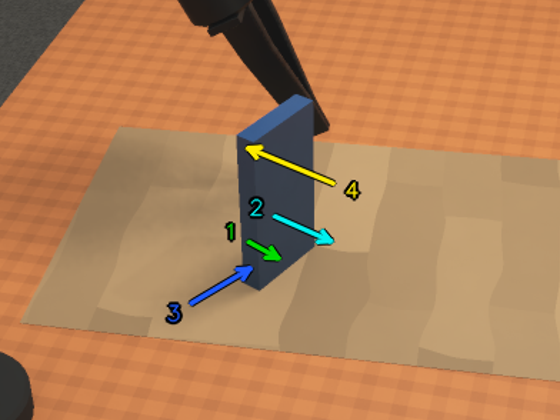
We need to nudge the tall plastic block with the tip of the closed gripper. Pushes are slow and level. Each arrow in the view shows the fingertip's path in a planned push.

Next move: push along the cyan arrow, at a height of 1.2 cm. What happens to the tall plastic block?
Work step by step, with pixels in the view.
The push goes from [274, 216] to [330, 241].
In the view, it goes mostly right.
The center of mass is at [277, 193]. Projected to the push's height, it's at [279, 251].
The push's line passes above the center of mass.
Pushing right, above the center of mass, turns it clockwise.
Answer: It slides, and turns clockwise by about 30° (seen from above).
